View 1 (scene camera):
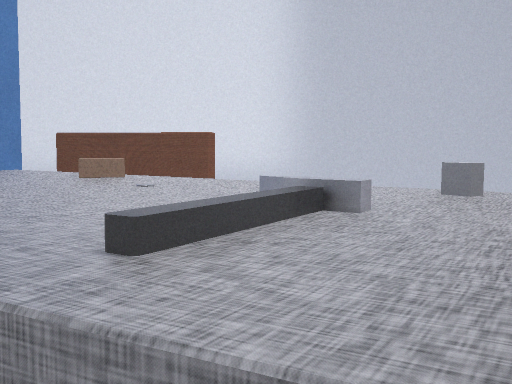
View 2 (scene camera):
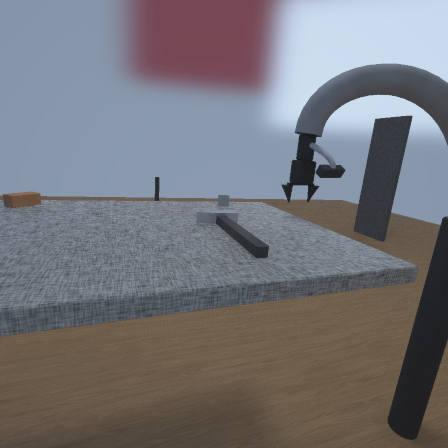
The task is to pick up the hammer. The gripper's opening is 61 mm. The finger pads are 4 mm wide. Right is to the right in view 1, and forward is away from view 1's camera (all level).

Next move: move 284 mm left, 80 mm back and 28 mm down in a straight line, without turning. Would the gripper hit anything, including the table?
Yes.
